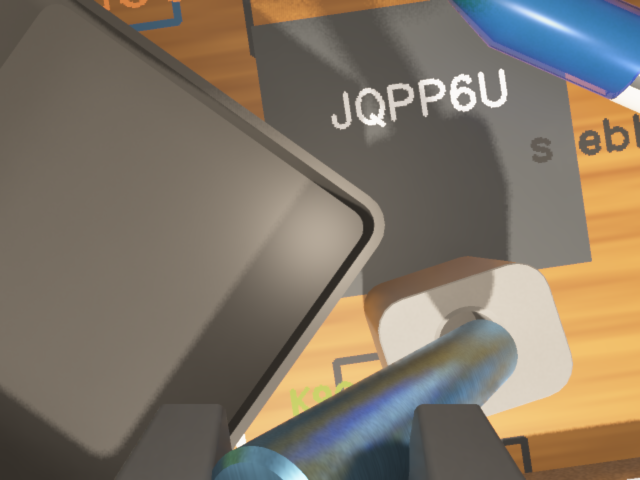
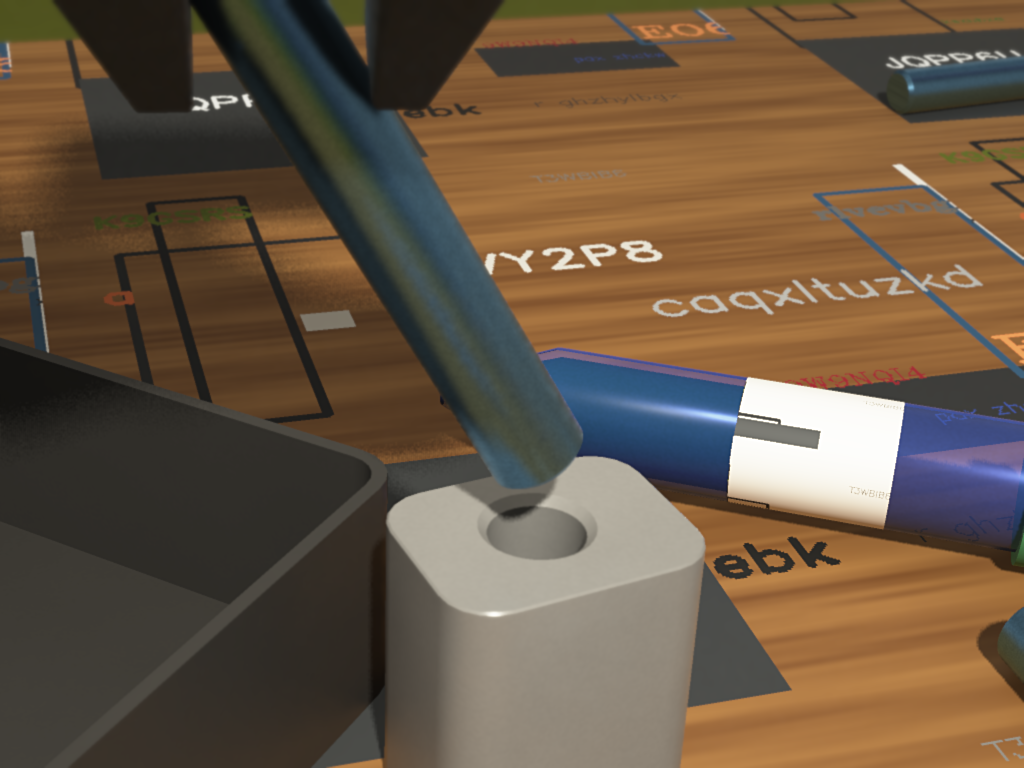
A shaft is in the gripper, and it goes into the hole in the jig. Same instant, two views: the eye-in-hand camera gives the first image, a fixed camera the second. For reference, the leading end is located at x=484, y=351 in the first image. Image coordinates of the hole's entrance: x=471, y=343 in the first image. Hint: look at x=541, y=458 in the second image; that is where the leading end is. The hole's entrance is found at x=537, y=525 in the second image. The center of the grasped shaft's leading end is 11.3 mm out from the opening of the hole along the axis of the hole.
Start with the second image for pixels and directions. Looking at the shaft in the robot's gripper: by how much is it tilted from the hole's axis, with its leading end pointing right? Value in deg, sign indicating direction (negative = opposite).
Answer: 28

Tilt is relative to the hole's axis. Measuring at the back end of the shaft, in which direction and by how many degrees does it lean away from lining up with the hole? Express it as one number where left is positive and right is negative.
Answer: +28°

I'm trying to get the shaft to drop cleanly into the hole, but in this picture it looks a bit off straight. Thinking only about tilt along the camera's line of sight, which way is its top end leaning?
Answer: Toward the camera

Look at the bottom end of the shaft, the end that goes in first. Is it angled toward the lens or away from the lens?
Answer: away
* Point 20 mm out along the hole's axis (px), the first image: x=496, y=360
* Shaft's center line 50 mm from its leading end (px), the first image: x=396, y=418
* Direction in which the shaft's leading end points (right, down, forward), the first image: [0.49, -0.03, 0.87]
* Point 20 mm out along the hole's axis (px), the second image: x=544, y=406
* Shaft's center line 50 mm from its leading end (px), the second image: x=371, y=182
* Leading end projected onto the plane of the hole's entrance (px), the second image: x=537, y=524
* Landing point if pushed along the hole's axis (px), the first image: x=471, y=342
